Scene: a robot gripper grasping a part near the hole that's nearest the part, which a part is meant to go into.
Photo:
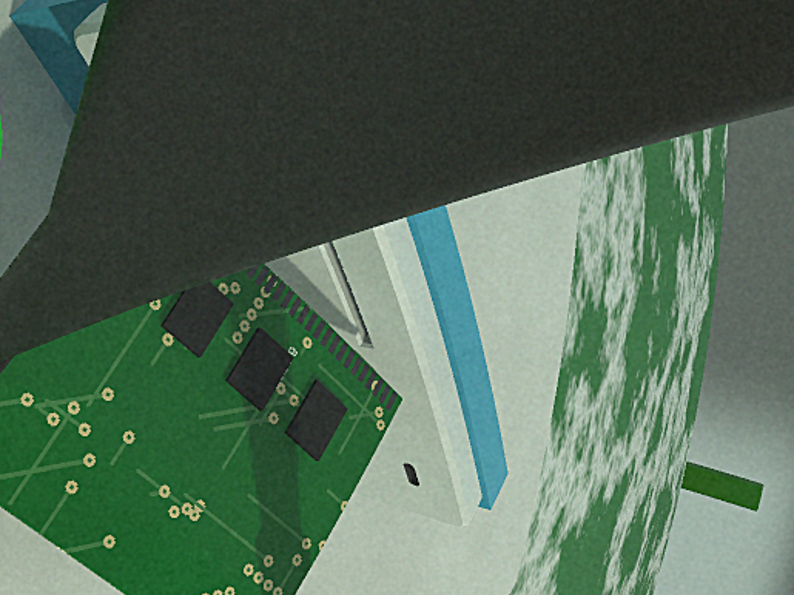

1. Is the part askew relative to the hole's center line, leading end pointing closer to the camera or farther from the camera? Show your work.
If it were straight, the part would be seen about 57° from end-on
It's seen about 62° from end-on
Its tail end leans 62 - 57 = 5° farther from the camera, so its leading end points closer to the camera
=> closer
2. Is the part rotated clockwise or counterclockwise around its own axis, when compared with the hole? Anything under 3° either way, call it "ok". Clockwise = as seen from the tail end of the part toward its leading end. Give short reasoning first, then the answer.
Across its leading end, its midline runs from (144, 160) to (396, 394)
Matched to the hole, that would run from (198, 147) to (341, 387)
So it's rolled about 26° counterclockwise
=> counterclockwise
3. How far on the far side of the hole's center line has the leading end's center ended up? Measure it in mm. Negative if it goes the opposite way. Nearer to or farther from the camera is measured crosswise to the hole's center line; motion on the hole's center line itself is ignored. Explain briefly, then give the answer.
Leading end at (282, 282), hole at (313, 215)
Gap along the axis ≈ 10.6 mm
Pushed straight in, it lands at (309, 240)
Its miss has a component of 23.0 px farther from the camera
Scale that way ≈ 3.48 px/mm
Offset = 23.0 / 3.48 = 6.6 mm
=> 6.6
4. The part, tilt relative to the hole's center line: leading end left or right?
left
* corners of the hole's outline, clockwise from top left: (233, 57), (244, 56), (369, 344), (360, 342)
